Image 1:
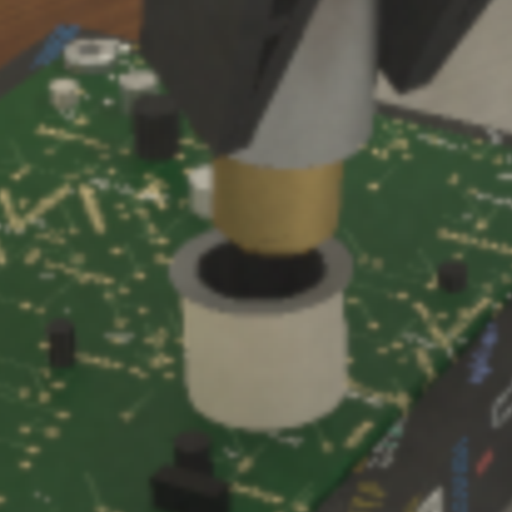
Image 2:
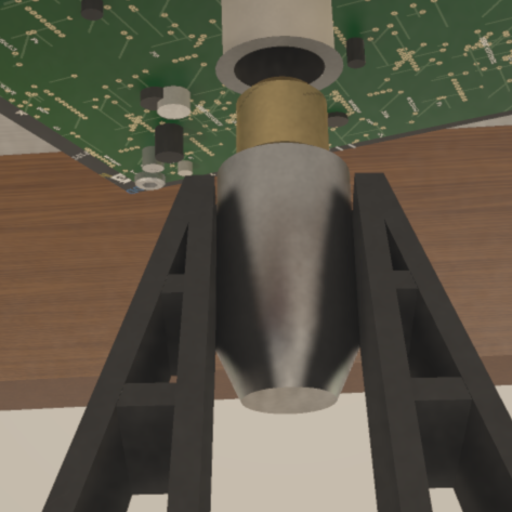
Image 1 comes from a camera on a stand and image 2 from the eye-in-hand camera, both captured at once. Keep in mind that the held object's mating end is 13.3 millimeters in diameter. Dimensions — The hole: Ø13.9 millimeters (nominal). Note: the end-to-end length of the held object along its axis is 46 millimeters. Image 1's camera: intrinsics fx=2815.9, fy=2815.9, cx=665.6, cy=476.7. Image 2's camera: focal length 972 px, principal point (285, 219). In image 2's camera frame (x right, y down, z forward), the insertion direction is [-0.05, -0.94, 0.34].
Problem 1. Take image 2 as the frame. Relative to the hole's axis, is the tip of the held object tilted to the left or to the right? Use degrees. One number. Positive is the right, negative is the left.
1
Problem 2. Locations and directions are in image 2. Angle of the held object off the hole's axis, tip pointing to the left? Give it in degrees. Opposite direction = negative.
-1
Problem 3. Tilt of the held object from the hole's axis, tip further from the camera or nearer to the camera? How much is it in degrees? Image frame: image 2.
further, 7°
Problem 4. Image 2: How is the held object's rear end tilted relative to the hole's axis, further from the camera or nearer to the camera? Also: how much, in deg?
nearer, 7°
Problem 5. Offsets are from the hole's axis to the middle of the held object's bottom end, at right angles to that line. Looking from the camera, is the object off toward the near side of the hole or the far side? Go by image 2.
Near side
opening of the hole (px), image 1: (261, 267)
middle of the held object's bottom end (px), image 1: (273, 230)
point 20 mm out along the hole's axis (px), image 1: (253, 99)
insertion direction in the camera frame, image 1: [-0.04, 0.82, 0.57]
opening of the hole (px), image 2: (279, 69)
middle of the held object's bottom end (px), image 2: (281, 94)
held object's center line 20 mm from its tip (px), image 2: (284, 215)
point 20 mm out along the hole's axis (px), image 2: (285, 191)
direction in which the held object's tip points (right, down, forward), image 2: [-0.02, -0.89, 0.45]
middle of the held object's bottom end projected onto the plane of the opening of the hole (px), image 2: (279, 61)
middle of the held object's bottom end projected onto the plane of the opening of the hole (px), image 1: (275, 276)
